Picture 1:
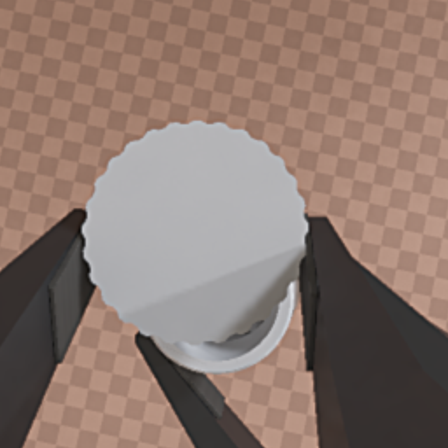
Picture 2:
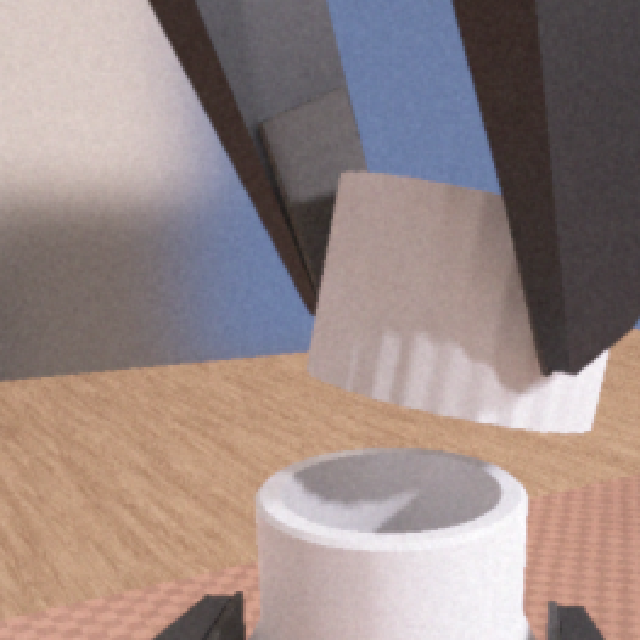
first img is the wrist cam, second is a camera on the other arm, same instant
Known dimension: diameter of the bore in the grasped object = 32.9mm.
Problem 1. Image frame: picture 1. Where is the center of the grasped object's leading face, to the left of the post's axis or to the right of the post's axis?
Left
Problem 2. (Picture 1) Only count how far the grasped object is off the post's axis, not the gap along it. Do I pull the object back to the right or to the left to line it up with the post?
right
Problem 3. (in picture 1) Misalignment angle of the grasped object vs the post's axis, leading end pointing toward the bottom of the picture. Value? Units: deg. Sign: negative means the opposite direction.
14
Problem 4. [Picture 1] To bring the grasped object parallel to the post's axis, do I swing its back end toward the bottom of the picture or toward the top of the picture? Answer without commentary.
Down
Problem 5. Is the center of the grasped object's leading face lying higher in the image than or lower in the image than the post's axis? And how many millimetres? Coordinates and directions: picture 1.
Higher, 12.3 mm
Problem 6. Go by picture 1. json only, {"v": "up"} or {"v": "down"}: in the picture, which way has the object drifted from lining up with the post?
{"v": "up"}
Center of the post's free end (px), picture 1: [216, 297]
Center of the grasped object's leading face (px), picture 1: [202, 244]
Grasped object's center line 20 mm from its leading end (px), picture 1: [197, 231]
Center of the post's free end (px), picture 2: [392, 488]
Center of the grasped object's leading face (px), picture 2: [450, 397]
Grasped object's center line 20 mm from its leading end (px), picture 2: [482, 240]
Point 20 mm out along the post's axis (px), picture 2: [392, 324]
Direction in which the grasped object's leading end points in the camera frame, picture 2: [-0.20, 0.96, 0.17]
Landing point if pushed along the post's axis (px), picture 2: [448, 460]
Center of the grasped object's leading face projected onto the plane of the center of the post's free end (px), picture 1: [205, 238]
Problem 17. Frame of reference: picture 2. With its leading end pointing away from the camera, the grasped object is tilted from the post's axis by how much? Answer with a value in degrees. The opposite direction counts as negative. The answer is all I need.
-9
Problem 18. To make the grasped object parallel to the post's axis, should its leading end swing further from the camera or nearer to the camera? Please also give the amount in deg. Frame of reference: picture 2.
Further, 9°
